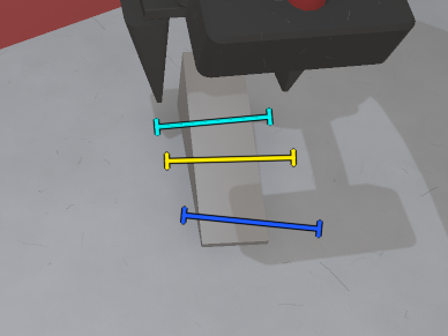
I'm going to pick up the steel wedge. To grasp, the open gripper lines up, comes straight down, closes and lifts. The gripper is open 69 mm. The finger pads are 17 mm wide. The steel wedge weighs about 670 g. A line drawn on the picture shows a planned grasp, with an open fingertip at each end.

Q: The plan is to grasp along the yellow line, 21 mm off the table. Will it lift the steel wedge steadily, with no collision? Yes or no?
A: No
